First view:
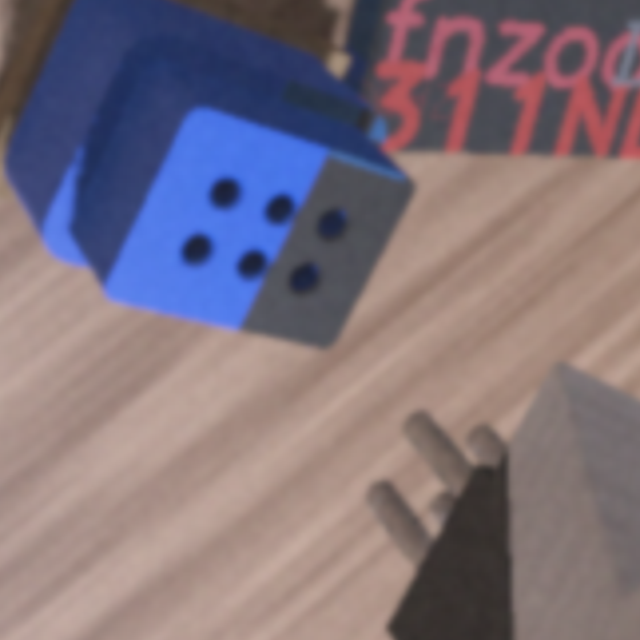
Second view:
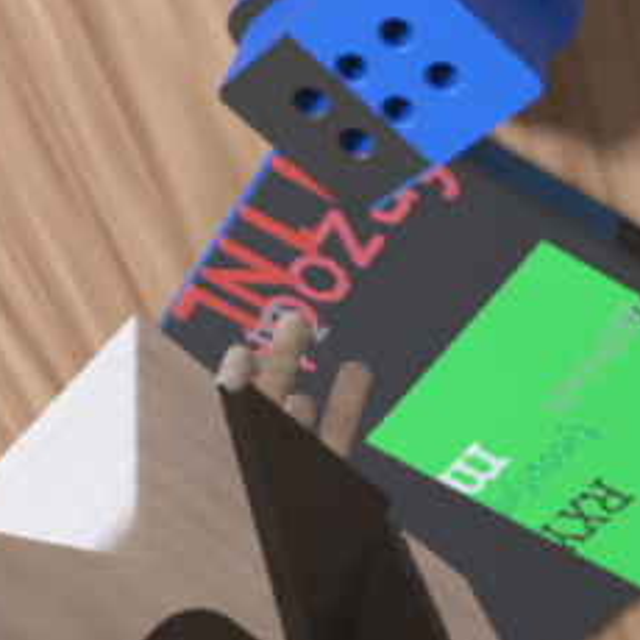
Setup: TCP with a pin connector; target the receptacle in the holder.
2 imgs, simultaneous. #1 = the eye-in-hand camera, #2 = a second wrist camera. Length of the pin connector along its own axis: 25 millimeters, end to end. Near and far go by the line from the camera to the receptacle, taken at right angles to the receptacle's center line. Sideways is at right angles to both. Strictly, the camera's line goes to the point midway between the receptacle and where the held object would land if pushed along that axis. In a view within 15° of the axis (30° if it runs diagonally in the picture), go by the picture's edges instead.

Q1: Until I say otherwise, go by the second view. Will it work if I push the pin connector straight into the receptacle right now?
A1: Yes. It's lined up and straight, so slide it straight in.
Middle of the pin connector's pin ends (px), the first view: (460, 470)
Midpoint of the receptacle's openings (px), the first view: (267, 237)
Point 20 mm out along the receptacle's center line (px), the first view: (377, 370)
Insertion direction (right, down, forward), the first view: [-0.49, -0.45, 0.75]
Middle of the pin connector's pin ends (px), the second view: (272, 381)
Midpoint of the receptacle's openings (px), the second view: (375, 91)
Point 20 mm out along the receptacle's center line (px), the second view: (317, 257)
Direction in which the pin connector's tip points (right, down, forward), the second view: [0.36, -0.61, 0.71]
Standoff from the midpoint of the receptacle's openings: 32 mm
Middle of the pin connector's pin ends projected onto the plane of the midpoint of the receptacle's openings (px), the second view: (375, 91)
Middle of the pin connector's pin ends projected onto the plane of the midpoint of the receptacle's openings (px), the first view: (267, 236)
